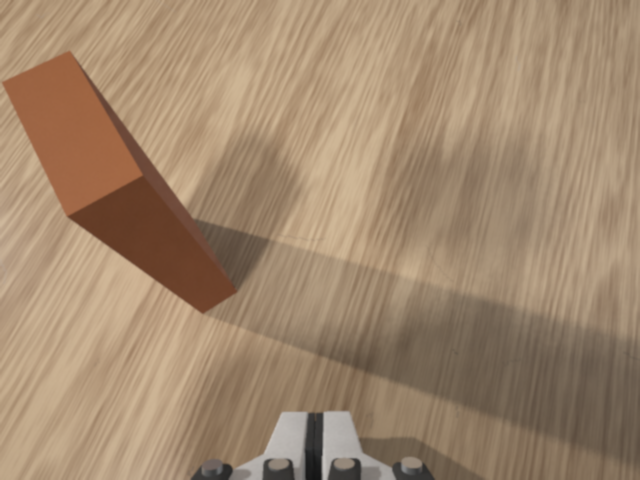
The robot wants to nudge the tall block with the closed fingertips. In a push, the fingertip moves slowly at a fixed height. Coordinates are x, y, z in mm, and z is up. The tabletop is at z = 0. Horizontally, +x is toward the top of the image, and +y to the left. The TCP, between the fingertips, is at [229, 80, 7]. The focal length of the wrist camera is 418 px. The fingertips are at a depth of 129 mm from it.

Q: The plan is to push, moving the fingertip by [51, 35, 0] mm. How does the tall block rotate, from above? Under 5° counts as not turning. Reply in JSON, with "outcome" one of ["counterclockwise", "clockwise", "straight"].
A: {"outcome": "straight"}
